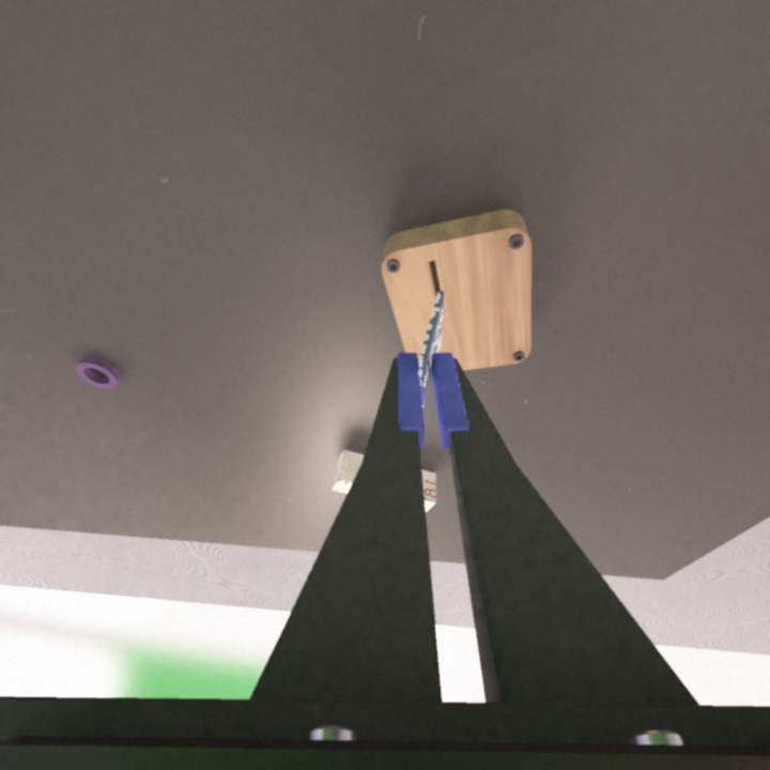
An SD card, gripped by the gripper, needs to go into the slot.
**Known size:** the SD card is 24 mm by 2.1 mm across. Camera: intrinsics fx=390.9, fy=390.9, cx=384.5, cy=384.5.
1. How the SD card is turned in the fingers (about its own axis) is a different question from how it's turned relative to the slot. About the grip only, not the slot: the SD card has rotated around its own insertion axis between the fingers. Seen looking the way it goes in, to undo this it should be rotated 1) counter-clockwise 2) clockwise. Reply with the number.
2
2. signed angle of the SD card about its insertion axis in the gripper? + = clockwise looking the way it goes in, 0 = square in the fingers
-2°
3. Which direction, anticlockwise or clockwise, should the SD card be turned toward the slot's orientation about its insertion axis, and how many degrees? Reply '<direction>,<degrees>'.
anticlockwise,13
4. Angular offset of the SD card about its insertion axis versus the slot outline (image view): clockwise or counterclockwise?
clockwise
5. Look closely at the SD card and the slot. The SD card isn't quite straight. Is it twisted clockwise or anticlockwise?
clockwise
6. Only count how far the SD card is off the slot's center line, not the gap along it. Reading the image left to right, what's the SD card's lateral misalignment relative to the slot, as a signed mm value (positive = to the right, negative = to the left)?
+1 mm
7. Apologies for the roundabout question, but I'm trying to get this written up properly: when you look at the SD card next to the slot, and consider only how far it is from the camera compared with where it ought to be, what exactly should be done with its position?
Move it farther from the camera
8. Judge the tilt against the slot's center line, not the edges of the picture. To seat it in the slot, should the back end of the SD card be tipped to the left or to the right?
right
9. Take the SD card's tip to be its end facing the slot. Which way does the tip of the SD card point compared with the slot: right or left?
Right
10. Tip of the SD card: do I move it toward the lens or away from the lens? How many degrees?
Away from the lens, 2°
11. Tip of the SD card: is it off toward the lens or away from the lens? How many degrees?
Toward the lens, 2°
